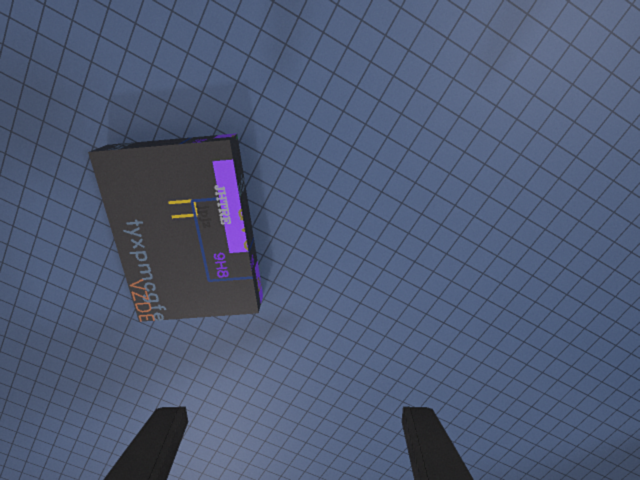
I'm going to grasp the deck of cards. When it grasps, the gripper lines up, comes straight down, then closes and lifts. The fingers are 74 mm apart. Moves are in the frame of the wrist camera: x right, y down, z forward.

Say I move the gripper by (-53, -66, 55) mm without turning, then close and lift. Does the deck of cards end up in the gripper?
Yes.

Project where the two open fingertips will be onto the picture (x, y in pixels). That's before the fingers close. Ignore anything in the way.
(113, 227) and (268, 227)

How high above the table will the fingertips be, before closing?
8 mm

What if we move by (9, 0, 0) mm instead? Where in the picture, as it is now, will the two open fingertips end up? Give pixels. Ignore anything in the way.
(212, 413) and (426, 413)

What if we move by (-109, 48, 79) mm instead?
(29, 442) and (168, 442)

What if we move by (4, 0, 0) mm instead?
(199, 413) and (414, 413)

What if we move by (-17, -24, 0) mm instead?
(139, 344) and (353, 344)
